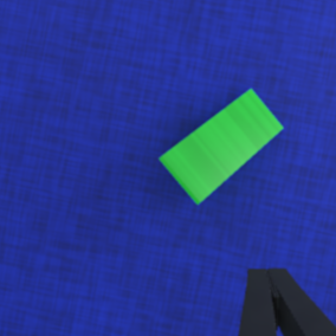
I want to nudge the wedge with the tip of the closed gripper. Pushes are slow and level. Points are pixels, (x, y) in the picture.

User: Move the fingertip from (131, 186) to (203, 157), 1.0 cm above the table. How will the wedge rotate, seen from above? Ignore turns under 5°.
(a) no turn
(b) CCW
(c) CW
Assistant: a
